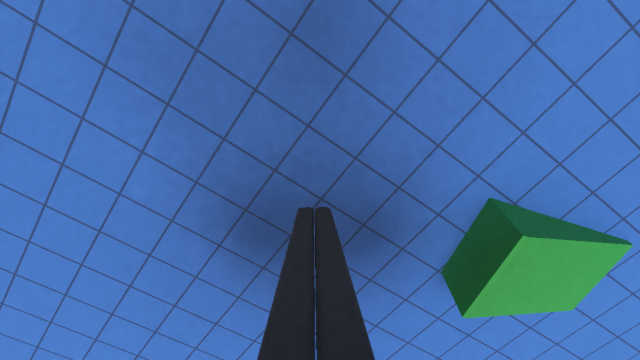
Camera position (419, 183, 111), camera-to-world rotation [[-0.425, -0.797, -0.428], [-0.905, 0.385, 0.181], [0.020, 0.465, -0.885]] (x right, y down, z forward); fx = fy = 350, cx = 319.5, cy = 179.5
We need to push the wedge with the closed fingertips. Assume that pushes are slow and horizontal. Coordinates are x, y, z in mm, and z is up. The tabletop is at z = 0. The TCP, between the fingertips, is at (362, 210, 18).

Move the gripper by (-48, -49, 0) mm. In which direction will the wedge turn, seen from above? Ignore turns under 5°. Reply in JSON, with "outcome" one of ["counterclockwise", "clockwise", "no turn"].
{"outcome": "no turn"}

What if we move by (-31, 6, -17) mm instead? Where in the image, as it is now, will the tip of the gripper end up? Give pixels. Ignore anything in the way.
(334, 259)

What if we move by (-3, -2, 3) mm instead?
(323, 231)

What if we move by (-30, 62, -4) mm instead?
(206, 326)

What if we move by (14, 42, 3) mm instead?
(175, 239)
